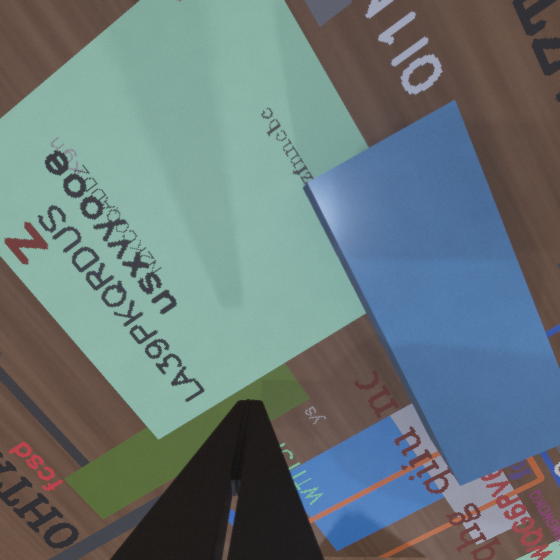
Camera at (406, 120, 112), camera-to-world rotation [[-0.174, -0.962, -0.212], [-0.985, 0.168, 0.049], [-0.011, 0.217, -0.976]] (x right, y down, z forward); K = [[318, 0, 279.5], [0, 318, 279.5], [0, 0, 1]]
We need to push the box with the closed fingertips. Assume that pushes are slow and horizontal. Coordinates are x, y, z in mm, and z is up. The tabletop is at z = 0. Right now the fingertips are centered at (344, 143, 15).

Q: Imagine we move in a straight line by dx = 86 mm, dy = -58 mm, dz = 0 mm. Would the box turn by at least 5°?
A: Yes.

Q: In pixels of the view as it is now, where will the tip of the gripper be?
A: (396, 102)

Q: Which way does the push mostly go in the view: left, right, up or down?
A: up

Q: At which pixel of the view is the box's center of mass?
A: (439, 307)

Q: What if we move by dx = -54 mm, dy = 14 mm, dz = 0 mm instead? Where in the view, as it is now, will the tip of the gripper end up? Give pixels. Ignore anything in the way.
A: (241, 535)

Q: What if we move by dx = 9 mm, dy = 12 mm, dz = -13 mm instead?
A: (218, 366)

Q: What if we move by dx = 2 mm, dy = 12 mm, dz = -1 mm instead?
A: (216, 402)

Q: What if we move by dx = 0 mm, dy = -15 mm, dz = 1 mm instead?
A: (292, 399)
